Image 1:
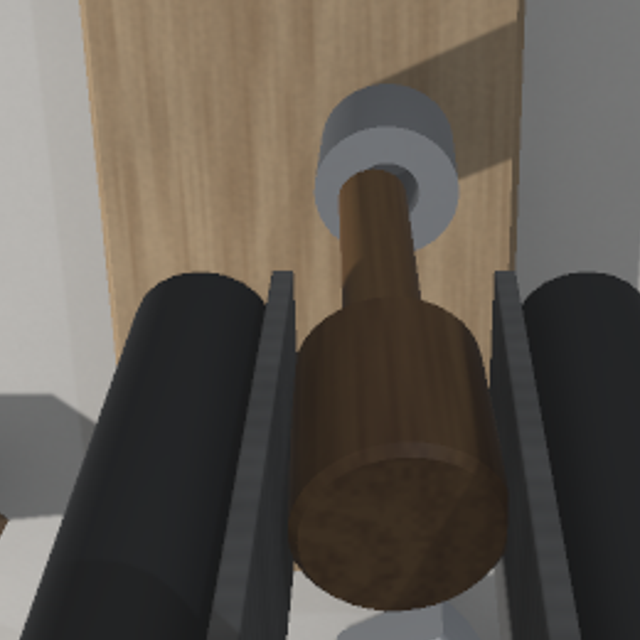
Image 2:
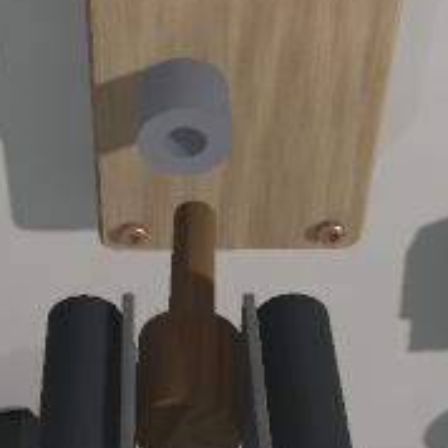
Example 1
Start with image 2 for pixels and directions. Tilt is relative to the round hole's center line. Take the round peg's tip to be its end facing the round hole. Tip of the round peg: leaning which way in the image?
Right

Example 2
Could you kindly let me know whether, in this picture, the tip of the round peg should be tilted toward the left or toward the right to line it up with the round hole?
The tip should be tilted toward the left.

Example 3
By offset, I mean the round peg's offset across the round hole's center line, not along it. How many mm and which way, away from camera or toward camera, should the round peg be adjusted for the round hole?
4 mm toward the camera.

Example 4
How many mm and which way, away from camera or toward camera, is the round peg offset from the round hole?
4 mm away from the camera.

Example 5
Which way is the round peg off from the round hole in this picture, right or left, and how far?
Right, 1 mm

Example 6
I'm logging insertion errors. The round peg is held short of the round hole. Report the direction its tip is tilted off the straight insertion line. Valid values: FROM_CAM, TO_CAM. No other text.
FROM_CAM

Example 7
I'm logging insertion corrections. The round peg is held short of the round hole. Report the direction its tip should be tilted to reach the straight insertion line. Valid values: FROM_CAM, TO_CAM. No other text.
TO_CAM
